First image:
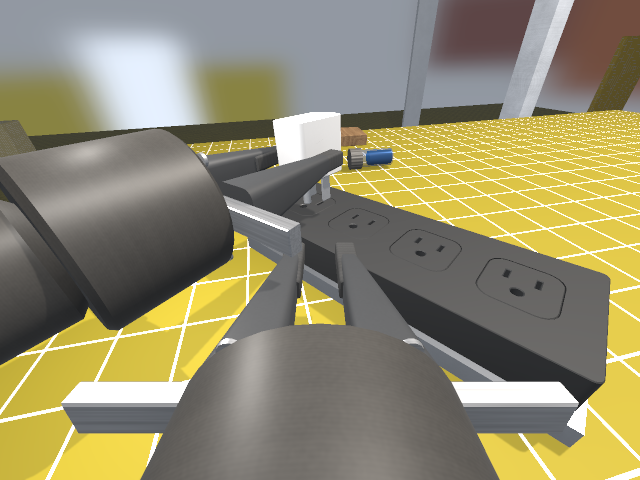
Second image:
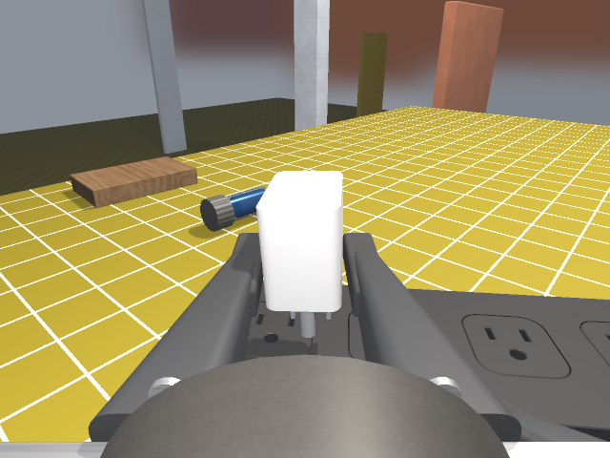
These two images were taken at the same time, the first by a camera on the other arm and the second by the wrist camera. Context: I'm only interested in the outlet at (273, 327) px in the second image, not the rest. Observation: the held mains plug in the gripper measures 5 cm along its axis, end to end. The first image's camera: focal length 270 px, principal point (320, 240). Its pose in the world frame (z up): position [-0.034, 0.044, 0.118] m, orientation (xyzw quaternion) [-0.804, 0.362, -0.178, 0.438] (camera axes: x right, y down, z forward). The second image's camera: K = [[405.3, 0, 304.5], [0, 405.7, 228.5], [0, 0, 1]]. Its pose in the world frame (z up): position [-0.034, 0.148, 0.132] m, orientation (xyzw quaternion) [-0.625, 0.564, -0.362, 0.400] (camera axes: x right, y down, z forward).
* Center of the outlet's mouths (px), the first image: (309, 203)
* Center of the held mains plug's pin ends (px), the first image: (314, 199)
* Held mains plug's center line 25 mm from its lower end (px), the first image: (310, 161)
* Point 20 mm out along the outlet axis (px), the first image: (307, 176)
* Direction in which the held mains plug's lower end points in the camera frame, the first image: [0.06, 0.85, 0.53]
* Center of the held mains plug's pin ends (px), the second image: (310, 323)
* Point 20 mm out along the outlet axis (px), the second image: (271, 283)
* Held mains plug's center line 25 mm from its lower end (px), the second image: (307, 261)
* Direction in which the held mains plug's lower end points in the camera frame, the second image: [0.05, 0.91, 0.41]
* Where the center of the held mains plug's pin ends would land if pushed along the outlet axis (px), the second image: (310, 347)
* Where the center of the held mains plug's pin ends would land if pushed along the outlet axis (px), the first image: (314, 214)
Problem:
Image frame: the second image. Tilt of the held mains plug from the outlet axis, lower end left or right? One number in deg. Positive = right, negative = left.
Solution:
3
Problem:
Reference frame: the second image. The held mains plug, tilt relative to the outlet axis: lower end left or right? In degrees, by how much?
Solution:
3° right
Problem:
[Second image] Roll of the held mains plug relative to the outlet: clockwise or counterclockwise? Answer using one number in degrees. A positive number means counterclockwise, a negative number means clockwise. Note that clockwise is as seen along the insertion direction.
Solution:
0
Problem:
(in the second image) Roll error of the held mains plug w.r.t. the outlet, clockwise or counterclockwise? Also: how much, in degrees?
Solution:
0°
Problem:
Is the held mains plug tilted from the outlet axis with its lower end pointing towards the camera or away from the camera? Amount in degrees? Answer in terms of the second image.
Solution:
0°
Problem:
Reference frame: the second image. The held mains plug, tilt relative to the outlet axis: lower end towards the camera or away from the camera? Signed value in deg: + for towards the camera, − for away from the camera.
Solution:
0
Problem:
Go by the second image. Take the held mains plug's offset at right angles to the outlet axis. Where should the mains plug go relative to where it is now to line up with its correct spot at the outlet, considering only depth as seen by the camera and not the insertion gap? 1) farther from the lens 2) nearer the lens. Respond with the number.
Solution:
1
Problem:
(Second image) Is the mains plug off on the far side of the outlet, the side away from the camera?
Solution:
No
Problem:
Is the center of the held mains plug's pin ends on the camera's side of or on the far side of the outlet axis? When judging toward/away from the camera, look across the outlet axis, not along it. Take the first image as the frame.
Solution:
Camera's side
